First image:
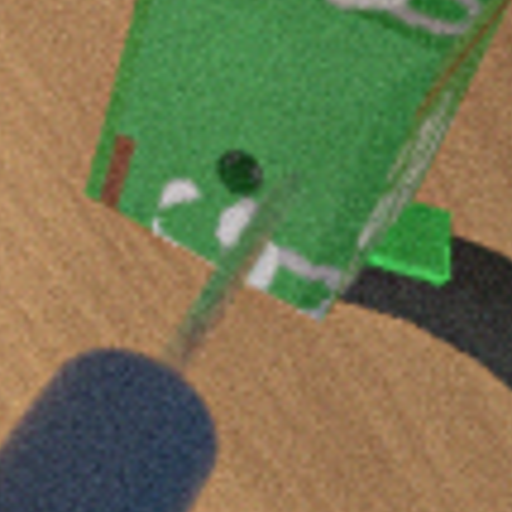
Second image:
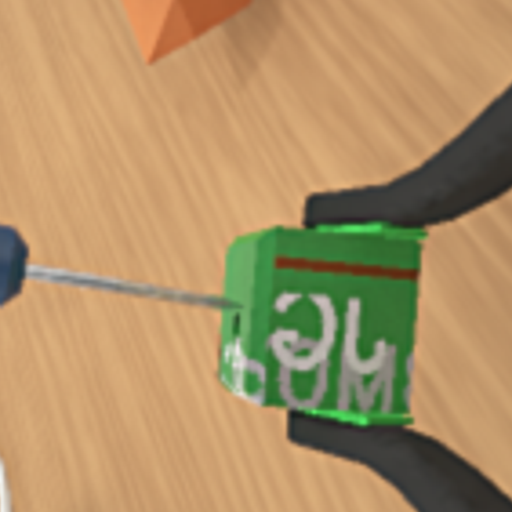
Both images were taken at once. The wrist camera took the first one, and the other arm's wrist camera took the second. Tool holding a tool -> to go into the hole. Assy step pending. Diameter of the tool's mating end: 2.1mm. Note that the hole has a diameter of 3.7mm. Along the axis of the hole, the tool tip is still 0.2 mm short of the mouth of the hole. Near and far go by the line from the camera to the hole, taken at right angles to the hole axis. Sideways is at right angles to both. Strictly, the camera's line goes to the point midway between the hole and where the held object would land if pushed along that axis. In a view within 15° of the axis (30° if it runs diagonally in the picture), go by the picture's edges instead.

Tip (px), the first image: (299, 170)
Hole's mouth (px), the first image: (239, 173)
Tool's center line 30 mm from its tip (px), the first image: (139, 412)
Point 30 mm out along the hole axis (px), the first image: (22, 415)
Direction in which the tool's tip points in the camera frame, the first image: [0.45, -0.56, 0.69]
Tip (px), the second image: (243, 307)
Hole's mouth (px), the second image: (236, 326)
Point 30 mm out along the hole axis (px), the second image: (17, 309)
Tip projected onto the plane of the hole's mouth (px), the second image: (245, 307)
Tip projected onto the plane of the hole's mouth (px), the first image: (300, 169)
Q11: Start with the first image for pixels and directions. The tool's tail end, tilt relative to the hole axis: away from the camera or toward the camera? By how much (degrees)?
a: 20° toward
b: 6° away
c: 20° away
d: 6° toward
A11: d
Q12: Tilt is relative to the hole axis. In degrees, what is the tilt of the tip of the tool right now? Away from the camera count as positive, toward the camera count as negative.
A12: +6°
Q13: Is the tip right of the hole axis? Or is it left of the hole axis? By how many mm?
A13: Right, 3 mm
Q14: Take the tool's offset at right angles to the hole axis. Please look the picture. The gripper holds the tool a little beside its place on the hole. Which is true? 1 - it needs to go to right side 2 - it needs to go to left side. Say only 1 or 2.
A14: 2
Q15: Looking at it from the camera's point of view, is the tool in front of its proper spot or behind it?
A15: front
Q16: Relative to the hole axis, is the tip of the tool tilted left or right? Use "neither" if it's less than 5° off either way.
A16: neither
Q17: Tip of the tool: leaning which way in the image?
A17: Left
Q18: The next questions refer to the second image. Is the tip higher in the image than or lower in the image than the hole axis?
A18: Higher
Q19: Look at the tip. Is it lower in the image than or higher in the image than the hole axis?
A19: Higher
